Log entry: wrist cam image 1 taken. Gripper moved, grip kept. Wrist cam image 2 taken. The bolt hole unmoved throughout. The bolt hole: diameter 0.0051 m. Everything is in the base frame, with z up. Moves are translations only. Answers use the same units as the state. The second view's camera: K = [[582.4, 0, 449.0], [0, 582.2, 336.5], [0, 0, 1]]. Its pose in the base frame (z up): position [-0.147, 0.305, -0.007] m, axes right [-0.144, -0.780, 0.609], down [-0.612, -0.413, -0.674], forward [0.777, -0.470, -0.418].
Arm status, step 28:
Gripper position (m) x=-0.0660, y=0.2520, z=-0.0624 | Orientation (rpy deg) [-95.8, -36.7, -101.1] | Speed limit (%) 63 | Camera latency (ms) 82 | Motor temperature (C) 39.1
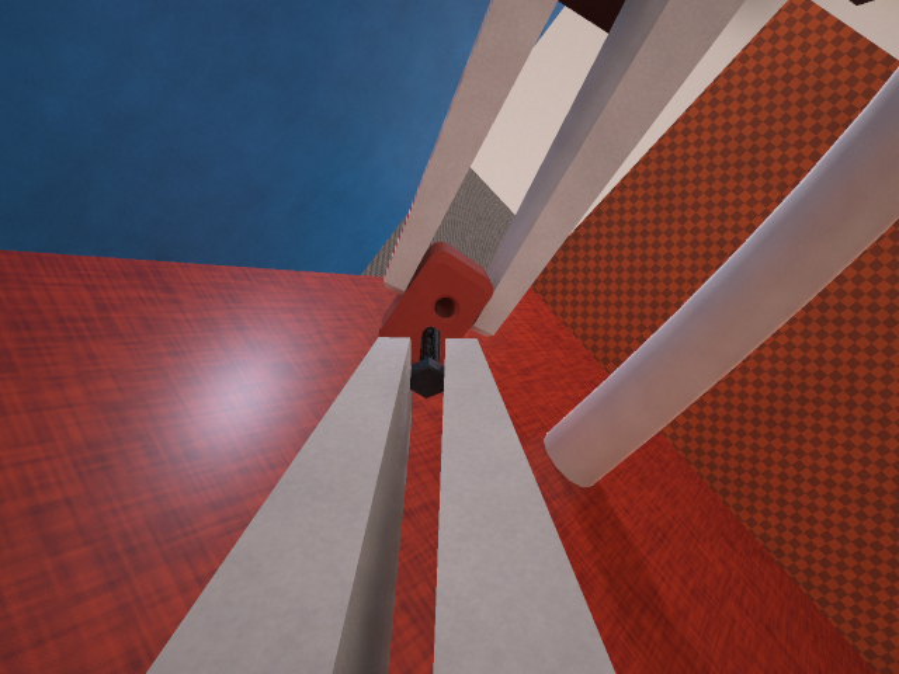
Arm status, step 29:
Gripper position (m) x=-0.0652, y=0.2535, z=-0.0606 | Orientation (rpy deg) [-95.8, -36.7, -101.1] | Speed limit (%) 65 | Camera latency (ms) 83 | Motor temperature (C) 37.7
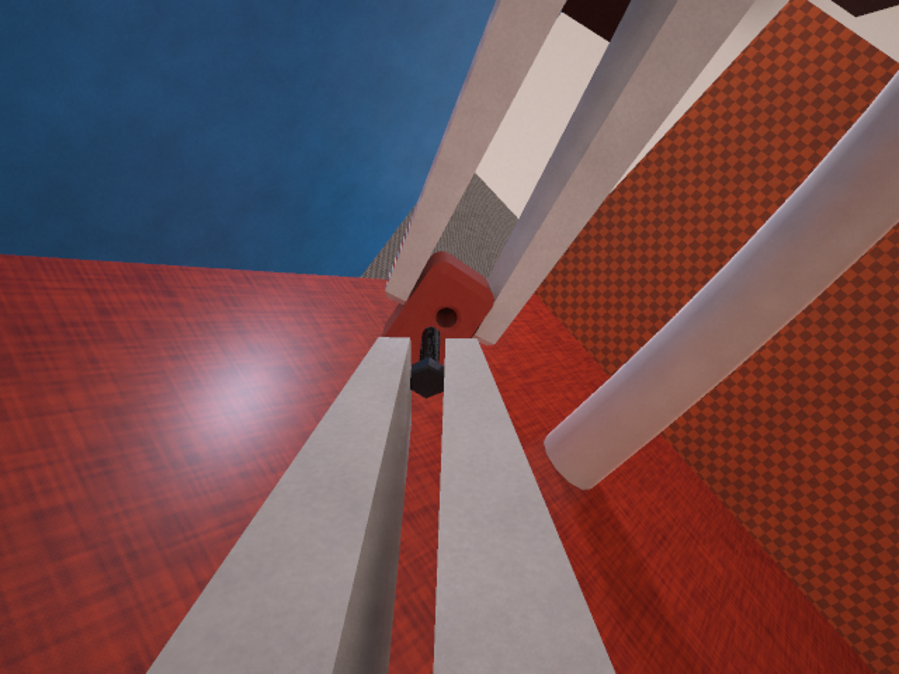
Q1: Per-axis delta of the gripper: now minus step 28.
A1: x=0.0008, y=0.0015, z=0.0018
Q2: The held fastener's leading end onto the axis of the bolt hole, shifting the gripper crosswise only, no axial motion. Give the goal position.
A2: x=-0.0659, y=0.2499, z=-0.0591
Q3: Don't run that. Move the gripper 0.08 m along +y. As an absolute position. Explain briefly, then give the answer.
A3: Now at x=-0.0652, y=0.2535, z=-0.0606
Move by x=0.0000, y=0.0800, z=0.0000
x: -0.0652 + 0.0000 = -0.0652
y: 0.2535 + 0.0800 = 0.3335
z: -0.0606 + 0.0000 = -0.0606
Answer: x=-0.0652, y=0.3335, z=-0.0606
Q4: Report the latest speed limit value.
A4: 65%
